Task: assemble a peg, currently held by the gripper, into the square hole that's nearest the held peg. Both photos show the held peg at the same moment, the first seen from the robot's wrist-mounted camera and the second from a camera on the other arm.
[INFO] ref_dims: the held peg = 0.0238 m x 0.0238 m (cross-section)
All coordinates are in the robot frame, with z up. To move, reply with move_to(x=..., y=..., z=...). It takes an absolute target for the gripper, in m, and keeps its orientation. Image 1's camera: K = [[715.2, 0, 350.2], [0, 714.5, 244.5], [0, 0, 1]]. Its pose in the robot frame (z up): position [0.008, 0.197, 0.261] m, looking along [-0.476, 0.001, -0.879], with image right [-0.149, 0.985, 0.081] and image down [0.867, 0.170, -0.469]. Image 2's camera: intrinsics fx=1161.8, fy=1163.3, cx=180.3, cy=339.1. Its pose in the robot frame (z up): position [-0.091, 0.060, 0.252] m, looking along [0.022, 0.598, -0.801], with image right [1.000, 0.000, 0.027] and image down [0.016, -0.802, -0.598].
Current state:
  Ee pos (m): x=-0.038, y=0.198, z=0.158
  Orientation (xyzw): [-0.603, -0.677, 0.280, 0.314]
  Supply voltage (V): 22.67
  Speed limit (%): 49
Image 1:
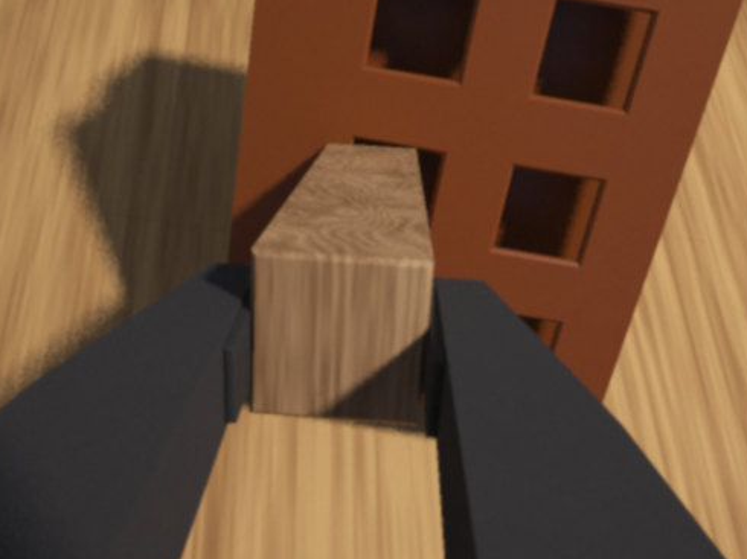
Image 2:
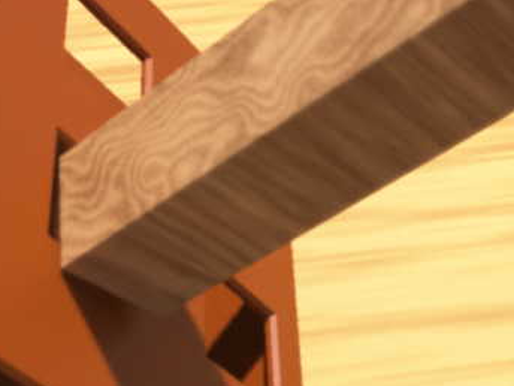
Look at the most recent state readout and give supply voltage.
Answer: 22.67 V
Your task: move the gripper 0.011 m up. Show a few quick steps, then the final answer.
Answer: Now at x=-0.038, y=0.198, z=0.158
Move by x=0.000, y=0.000, z=0.011
x: -0.038 + 0.000 = -0.038
y: 0.198 + 0.000 = 0.198
z: 0.158 + 0.011 = 0.169
So: move_to(x=-0.038, y=0.198, z=0.169)
